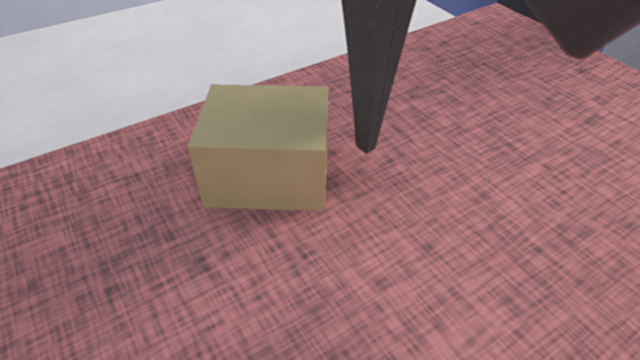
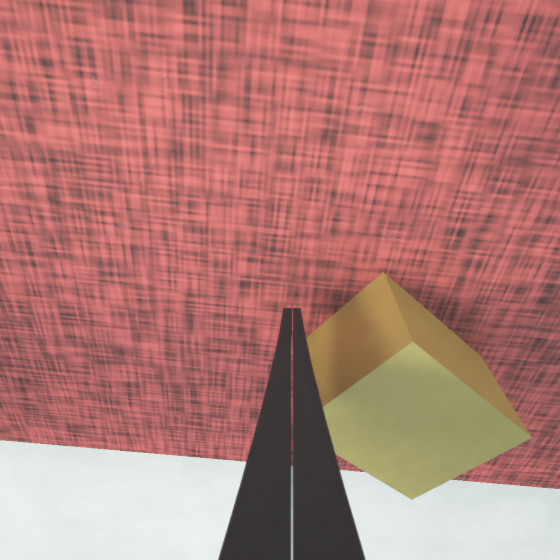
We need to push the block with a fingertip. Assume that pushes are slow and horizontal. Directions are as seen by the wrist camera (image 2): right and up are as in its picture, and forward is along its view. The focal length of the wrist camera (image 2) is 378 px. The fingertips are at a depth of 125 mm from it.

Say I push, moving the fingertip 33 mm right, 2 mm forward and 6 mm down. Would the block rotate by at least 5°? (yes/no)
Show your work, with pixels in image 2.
The push goes from (292, 316) to (388, 332).
In image 2, it goes mostly right.
The center of mass is at (397, 388). Projected to the push's height, it's at (395, 382).
The push's line passes above the center of mass.
Pushing right, above the center of mass, turns it clockwise.
Answer: yes
